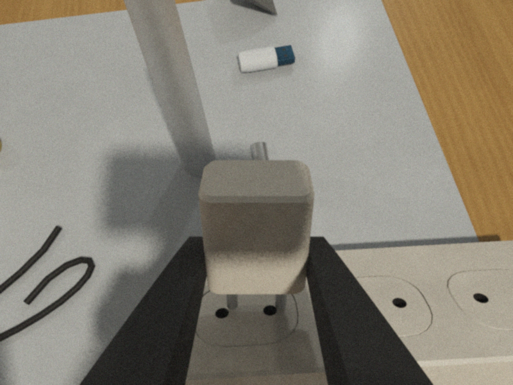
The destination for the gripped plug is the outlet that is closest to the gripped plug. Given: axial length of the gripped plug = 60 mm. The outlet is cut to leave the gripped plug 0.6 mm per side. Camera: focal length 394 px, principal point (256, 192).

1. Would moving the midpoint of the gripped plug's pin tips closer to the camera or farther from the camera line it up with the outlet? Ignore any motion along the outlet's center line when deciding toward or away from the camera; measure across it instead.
closer

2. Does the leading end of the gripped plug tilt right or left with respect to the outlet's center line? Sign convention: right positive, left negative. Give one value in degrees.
-2

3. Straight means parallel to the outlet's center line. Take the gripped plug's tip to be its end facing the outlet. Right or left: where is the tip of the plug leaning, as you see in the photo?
left

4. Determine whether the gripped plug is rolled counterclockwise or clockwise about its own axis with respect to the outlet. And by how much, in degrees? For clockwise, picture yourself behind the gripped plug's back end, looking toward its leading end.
2 degrees clockwise

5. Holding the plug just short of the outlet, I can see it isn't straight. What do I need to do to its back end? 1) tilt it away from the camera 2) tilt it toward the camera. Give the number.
1

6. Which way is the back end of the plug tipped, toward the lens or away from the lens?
Toward the lens

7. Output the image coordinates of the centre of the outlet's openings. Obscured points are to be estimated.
(246, 311)

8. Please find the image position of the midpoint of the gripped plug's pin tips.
(256, 306)

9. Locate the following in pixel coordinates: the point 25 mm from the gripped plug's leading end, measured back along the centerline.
(256, 260)

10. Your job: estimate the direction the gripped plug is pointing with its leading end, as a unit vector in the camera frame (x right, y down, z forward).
[0.00, 0.82, 0.57]

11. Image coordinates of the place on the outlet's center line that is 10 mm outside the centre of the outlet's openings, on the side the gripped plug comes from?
(244, 292)

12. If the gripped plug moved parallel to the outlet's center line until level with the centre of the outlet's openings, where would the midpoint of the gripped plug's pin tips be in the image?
(256, 309)

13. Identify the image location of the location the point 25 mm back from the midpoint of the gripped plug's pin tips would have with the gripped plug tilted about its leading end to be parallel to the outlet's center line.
(253, 256)

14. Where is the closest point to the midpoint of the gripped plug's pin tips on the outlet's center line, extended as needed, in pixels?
(245, 308)
